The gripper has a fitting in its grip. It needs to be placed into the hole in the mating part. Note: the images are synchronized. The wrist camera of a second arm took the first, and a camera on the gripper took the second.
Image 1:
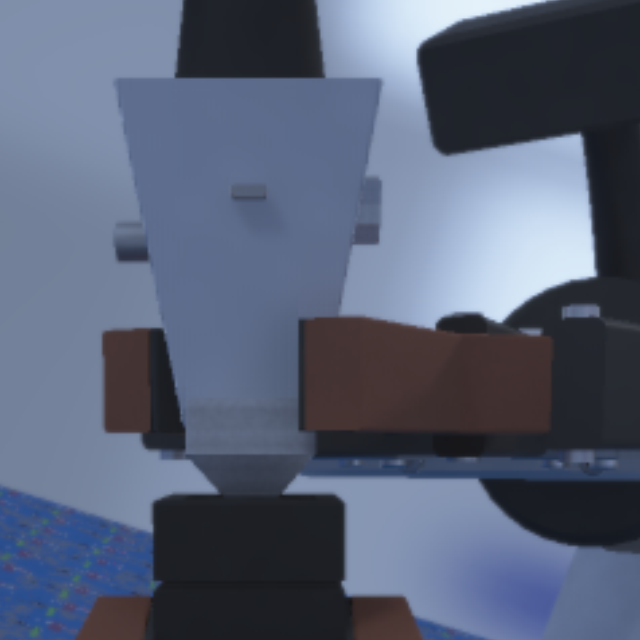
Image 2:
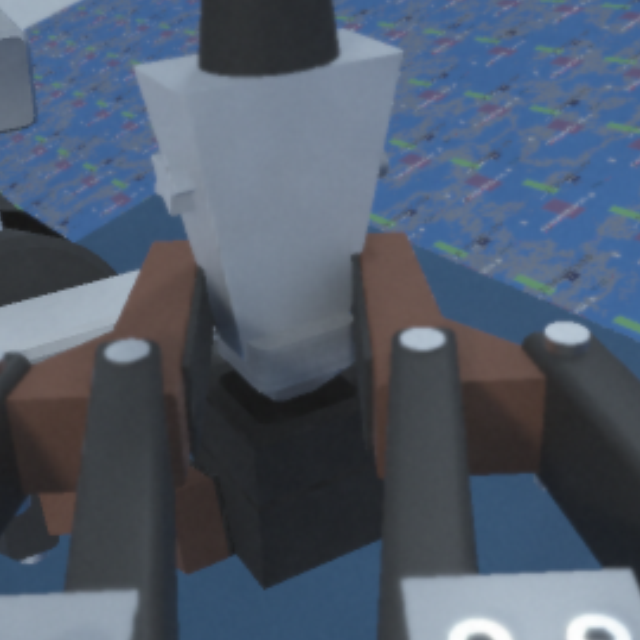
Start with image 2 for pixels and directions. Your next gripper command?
It's lined up and straight, so push it straight in.

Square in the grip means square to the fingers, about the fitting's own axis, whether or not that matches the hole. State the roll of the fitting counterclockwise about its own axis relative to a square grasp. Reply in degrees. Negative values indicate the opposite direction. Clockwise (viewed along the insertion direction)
29

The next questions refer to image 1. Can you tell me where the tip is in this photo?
(251, 495)

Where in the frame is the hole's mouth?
(251, 496)

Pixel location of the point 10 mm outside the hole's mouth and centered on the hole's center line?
(251, 410)

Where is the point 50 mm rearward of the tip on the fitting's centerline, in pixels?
(249, 49)

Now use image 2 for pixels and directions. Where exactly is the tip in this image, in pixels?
(286, 384)

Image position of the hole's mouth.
(286, 385)

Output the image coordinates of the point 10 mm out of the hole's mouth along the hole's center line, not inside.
(283, 320)

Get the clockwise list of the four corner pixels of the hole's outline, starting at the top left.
(212, 376), (306, 346), (363, 393), (264, 429)

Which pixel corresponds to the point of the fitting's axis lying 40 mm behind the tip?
(272, 98)

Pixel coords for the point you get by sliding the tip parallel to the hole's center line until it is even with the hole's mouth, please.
(286, 385)

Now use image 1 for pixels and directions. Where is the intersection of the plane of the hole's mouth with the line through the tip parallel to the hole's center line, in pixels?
(251, 496)

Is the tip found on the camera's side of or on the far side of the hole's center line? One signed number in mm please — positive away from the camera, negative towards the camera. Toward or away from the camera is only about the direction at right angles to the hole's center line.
0.0
